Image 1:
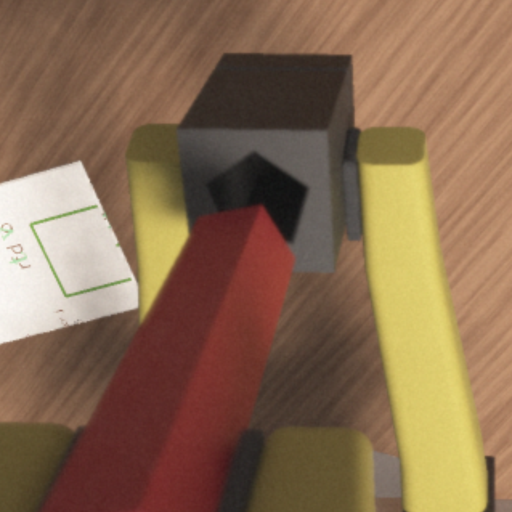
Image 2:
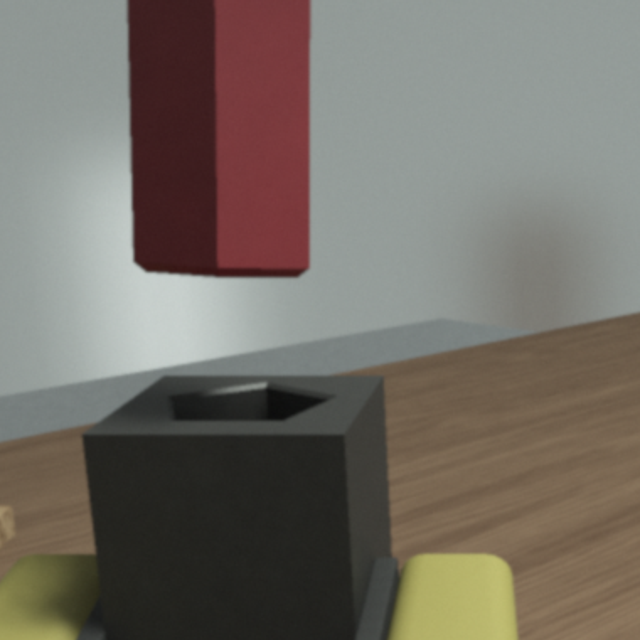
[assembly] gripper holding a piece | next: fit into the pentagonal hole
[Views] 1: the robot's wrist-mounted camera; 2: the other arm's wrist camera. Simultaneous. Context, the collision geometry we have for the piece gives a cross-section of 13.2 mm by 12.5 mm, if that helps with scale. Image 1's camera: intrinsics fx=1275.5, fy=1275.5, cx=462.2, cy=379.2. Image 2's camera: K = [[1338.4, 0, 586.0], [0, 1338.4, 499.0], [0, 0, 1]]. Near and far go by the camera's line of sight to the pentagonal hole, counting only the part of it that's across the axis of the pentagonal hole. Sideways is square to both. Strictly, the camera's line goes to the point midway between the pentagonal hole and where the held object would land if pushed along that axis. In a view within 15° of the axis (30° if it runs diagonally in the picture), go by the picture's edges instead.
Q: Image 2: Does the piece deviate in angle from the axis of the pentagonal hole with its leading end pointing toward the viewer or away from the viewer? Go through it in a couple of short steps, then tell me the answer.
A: If it were straight, the piece would be seen about 82° from end-on
It's seen about 87° from end-on
Its back end leans 87 - 82 = 5° away from the viewer, so its leading end points toward the viewer
=> Toward
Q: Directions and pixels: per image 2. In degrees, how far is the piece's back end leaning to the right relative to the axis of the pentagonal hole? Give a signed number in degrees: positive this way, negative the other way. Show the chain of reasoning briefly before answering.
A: Leading end at (224, 274)
10 mm back along its center line: (223, 143)
If it were straight, that would be at (213, 142)
The difference has a component of 9.5 px to the right
At about 13.45 px/mm, that's 9.5 / 13.45 = 0.7 mm
Its back end leans asin(0.7 / 10) = 4° that way, so its leading end points to the left
=> 4
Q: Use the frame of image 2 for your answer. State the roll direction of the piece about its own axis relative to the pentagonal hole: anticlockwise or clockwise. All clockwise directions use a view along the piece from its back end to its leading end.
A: Clockwise
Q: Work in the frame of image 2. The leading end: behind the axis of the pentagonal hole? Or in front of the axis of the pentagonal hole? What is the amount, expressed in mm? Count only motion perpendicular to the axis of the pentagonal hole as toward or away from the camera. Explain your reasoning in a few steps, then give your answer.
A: Image 2: leading end at (224, 274), pentagonal hole at (246, 402)
Image 1: leading end at (242, 250), pentagonal hole at (257, 202)
Let g be the gap along the axis, d the offset away from image 2's camera, and s the offset to the right in image 2
s ≈ -0.9 mm
In image 2 it looks 10.1 mm out along the axis: 0.97 g + 0.22 d = 10.1
In image 1 it looks 6.3 mm out along the axis: 0.42 g - 0.7 d - 0.57 s = 6.3
Solving: g = 10.8 mm, d = -1.8 mm
=> 1.8 mm in front
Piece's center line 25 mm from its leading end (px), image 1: (212, 324)
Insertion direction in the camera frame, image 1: [0.02, -0.51, 0.86]
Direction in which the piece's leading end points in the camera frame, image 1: [-0.02, -0.42, 0.91]
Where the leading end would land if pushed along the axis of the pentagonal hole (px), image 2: (235, 408)
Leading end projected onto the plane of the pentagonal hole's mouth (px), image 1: (255, 216)
